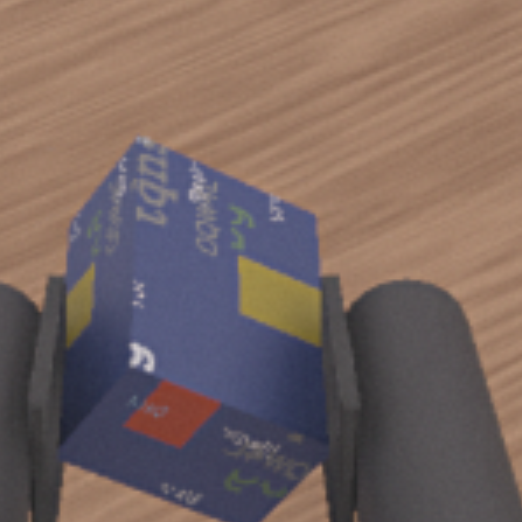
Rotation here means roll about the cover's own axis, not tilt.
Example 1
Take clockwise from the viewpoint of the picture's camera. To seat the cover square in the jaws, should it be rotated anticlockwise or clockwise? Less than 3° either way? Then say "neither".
anticlockwise
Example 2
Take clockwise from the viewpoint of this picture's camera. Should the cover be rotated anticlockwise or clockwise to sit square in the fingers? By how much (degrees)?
31° anticlockwise
